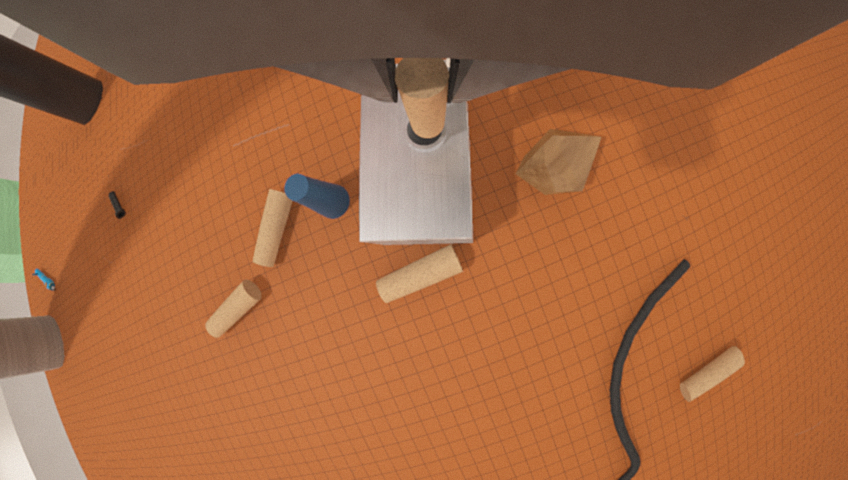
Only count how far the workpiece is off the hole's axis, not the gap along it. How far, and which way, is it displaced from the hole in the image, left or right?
1.9 mm right
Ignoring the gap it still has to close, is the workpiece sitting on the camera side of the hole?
Yes
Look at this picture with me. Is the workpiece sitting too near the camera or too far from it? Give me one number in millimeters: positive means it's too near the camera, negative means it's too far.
+1.7 mm
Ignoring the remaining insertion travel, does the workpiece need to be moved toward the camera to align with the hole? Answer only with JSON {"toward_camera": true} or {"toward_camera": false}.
{"toward_camera": false}
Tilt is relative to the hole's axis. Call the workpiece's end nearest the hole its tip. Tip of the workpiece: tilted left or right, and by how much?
Left by 3.9°
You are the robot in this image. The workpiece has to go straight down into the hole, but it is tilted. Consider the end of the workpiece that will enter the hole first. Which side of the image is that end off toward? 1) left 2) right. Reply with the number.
1
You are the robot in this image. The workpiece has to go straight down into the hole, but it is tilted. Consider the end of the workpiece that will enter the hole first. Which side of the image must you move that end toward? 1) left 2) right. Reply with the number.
2
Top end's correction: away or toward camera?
away
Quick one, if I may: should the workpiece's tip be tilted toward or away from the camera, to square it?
Toward
